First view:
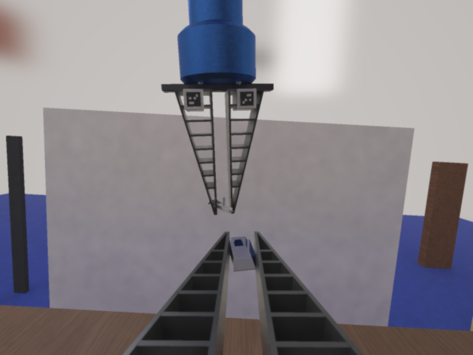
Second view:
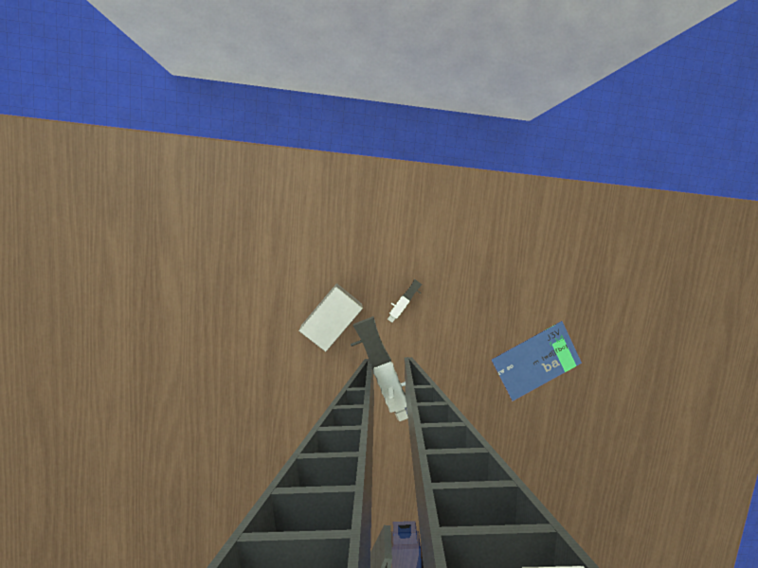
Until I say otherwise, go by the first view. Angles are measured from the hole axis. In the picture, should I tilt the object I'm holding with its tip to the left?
Yes

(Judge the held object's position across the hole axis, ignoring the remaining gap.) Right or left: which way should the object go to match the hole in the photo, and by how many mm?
Left, 1.3 mm

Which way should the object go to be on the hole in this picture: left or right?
left

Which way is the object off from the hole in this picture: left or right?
right
